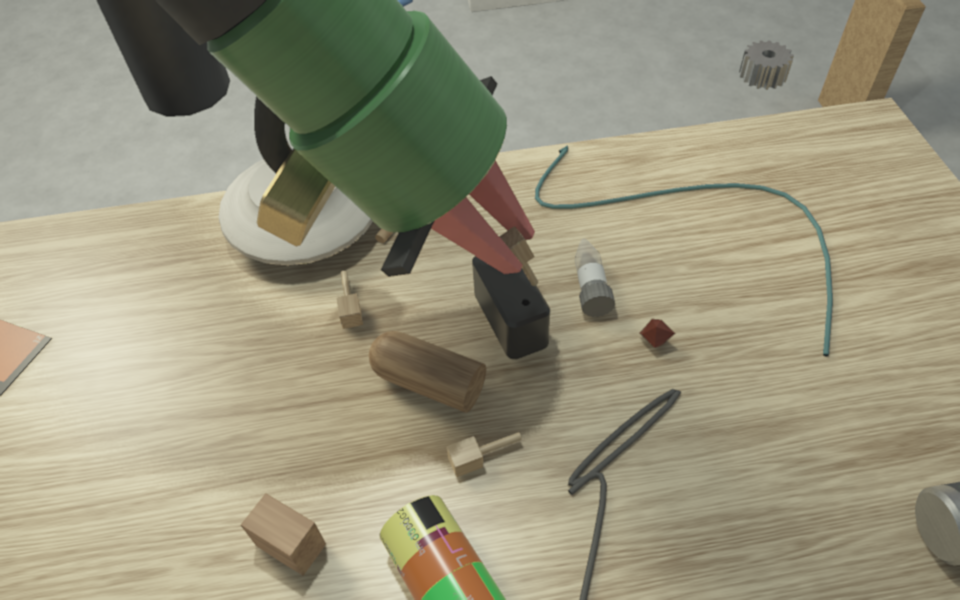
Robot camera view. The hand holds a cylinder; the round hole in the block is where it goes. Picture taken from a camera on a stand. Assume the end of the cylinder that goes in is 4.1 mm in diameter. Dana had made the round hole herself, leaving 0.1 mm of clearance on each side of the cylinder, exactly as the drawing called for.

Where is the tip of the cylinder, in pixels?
(534, 282)
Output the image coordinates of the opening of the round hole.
(525, 302)
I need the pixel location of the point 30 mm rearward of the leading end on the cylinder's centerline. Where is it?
(514, 247)
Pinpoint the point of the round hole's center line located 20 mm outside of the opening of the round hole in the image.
(526, 278)
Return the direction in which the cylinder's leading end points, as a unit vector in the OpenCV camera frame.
[0.38, 0.56, 0.74]
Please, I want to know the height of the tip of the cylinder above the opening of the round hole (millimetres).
12.5 mm
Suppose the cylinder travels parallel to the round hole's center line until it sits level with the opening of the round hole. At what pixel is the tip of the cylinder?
(534, 297)
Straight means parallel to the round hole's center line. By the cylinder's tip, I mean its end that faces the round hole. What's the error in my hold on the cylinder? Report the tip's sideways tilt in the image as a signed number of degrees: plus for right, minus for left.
20.3°
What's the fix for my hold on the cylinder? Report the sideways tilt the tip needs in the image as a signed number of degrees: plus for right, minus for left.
-20.3°
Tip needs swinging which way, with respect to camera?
Toward the camera.
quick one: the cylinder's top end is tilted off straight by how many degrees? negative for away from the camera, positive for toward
+2.3°
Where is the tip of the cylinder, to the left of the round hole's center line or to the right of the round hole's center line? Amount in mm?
right, 4.6 mm
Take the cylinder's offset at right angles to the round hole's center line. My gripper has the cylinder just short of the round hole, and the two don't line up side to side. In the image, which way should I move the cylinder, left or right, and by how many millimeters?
Left, 4.6 mm
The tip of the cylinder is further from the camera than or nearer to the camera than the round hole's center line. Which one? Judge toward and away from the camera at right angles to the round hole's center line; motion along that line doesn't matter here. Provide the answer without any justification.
further
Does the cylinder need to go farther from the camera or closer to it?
Closer to the camera, by 3.4 mm.
